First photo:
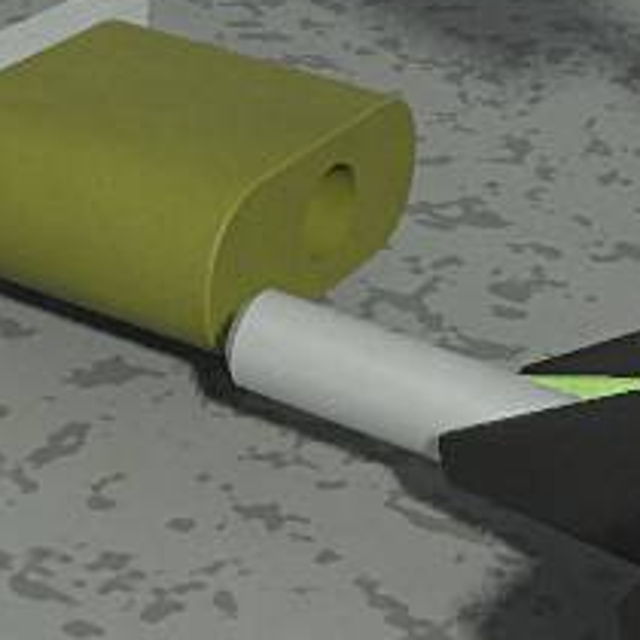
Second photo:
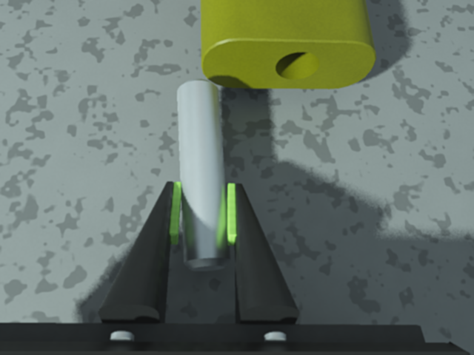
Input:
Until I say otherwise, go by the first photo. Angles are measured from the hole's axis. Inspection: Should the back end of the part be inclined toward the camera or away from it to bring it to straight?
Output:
The back end should be inclined 3° toward the camera.
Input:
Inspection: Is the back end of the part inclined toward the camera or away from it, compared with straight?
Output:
The back end is inclined 3° away from the camera.
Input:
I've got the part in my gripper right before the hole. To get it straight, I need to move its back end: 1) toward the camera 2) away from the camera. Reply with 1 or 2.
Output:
1
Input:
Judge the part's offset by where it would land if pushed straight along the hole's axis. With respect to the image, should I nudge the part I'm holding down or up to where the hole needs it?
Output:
up
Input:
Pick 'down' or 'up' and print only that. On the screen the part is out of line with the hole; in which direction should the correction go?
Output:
up
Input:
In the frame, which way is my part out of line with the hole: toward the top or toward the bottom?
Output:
bottom
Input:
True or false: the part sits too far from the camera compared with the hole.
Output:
False
